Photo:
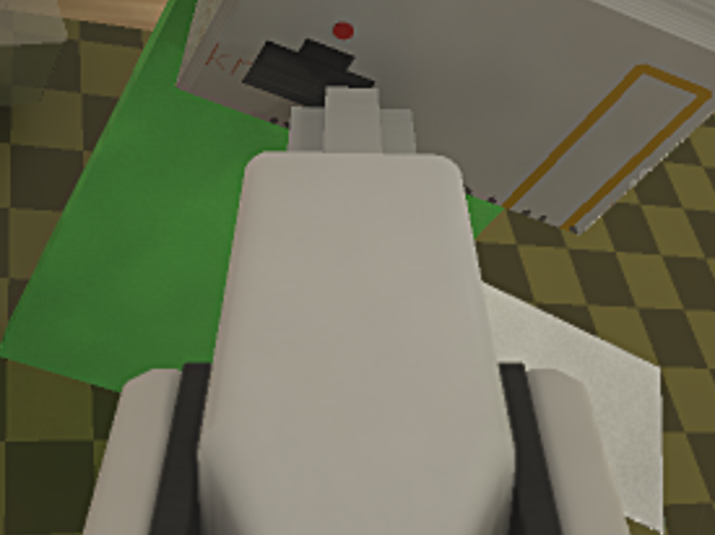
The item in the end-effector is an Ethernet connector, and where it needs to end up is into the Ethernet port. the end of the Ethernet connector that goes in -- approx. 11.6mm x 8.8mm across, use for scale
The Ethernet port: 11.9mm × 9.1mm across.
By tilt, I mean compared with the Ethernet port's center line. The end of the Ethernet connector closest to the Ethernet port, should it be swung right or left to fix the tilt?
It should be swung right.
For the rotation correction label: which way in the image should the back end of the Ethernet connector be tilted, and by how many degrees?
Left, 2°
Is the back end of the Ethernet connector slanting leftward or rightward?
It slants rightward.
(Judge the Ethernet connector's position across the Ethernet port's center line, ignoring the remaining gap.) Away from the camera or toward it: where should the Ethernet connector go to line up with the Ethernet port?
Toward it
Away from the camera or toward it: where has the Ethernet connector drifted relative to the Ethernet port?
Away from it
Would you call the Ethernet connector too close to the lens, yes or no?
No
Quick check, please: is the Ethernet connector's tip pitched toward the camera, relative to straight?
No
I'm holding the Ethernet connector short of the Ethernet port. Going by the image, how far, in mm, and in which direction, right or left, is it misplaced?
4.8 mm, right
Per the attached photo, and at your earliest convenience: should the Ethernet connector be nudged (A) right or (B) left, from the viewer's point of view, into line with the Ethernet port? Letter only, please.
B
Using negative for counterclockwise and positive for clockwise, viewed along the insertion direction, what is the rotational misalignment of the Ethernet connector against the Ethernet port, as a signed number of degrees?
-25°
